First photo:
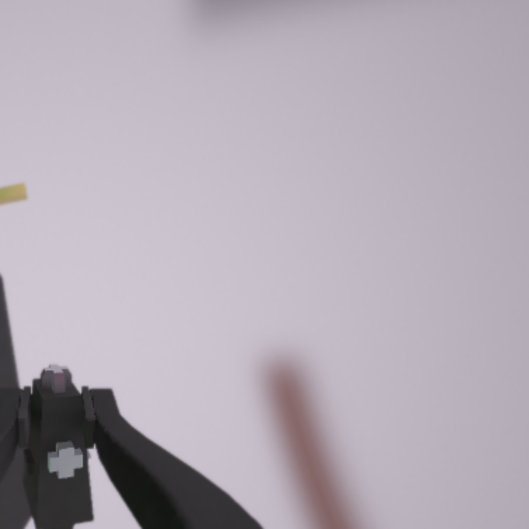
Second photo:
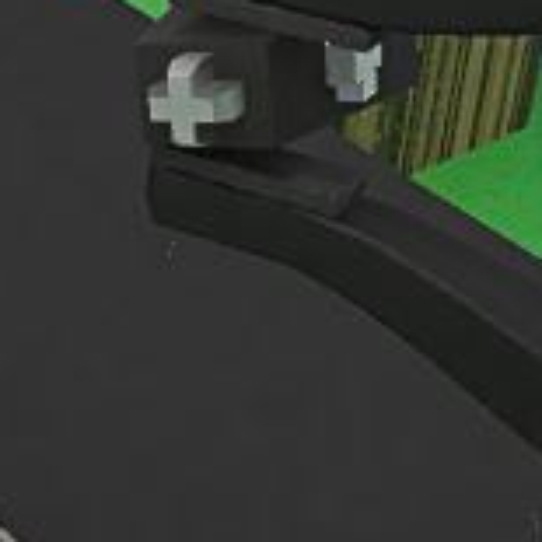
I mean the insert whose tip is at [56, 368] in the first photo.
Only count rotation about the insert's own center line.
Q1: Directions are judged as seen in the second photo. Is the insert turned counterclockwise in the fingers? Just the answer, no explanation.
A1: yes
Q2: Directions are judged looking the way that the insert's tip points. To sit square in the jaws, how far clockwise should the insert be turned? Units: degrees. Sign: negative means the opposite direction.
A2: -14
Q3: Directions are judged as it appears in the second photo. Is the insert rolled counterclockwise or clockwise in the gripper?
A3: counterclockwise
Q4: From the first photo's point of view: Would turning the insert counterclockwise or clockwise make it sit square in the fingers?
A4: clockwise
